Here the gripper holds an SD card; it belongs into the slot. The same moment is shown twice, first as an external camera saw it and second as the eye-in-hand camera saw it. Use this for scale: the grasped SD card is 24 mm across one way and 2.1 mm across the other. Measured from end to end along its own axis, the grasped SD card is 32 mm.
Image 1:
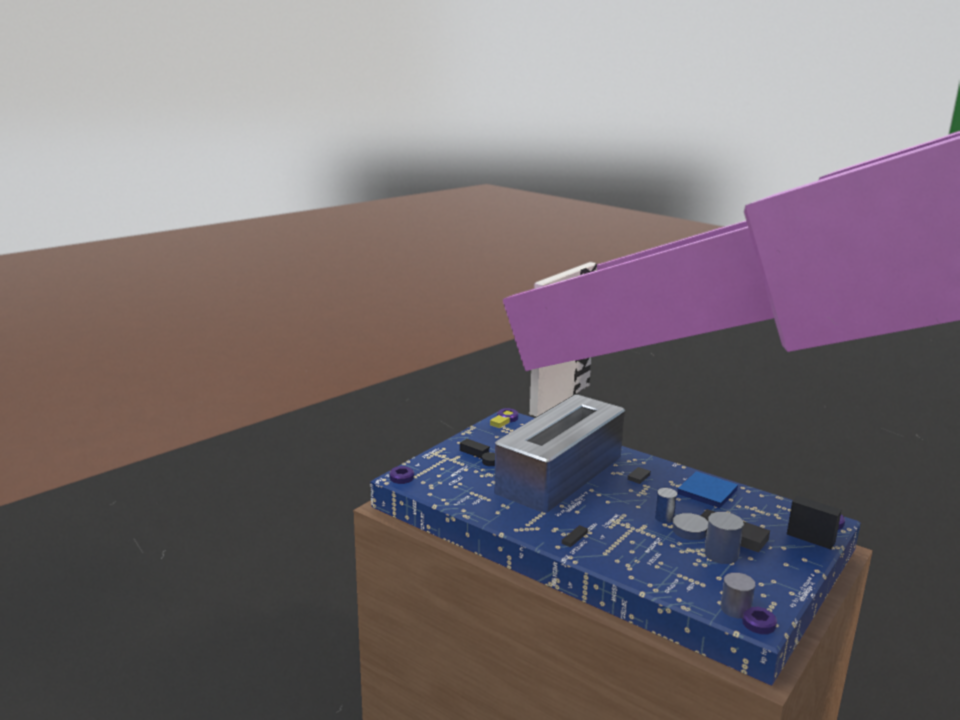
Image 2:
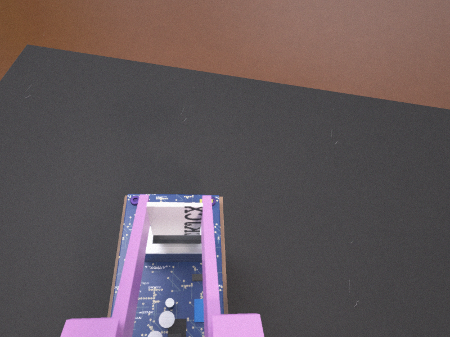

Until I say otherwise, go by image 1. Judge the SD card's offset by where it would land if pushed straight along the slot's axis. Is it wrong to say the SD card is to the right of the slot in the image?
Yes

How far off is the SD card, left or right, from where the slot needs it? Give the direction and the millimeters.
0.9 mm left

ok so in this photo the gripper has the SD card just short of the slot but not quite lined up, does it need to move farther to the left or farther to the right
farther to the right
